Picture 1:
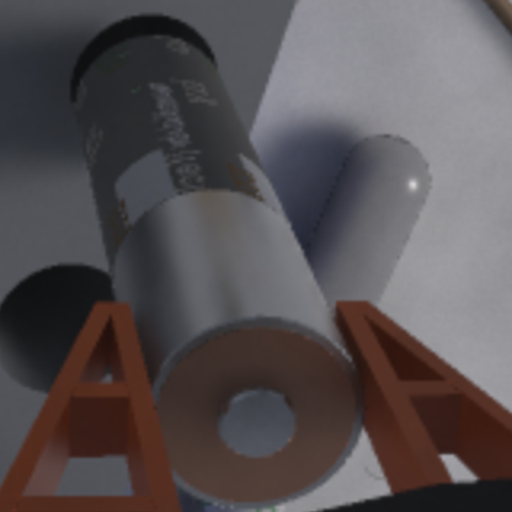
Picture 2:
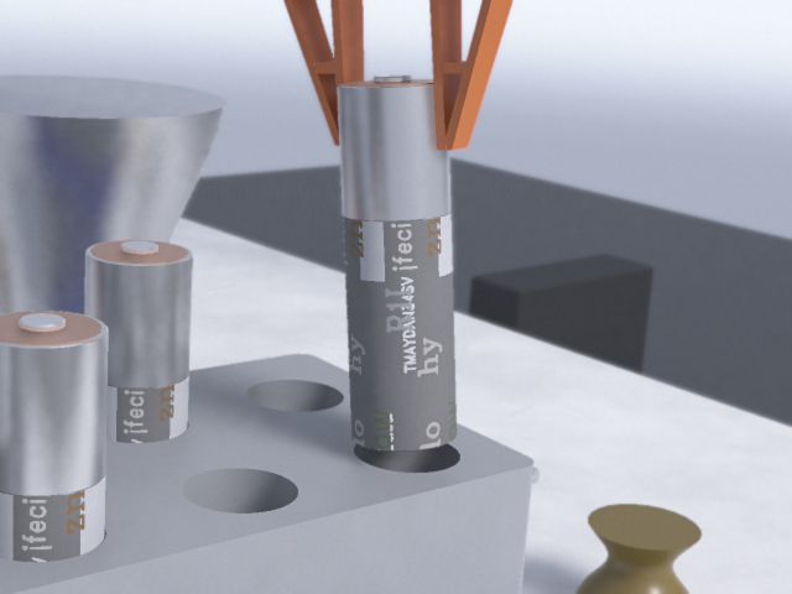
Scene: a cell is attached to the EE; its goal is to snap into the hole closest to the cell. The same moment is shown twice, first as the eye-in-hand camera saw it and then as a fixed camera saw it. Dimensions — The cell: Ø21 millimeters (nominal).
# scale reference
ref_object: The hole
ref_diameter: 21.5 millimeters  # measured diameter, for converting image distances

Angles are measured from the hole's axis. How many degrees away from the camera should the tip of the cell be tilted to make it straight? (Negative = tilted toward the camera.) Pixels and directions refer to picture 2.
3°
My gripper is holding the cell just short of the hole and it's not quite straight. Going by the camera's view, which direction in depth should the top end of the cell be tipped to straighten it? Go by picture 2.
Toward the camera
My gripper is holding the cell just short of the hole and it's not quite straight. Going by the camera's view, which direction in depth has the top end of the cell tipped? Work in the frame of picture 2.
Away from the camera
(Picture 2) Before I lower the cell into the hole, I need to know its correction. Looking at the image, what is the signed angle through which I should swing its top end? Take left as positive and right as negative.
-6°
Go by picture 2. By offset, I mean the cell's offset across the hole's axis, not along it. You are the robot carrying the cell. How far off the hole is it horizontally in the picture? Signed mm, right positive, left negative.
-0.8 mm
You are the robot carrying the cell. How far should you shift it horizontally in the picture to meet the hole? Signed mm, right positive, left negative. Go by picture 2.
+0.8 mm
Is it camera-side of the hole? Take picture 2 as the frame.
Yes.
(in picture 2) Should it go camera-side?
No.
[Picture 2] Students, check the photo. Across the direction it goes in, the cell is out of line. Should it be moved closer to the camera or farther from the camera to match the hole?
Farther
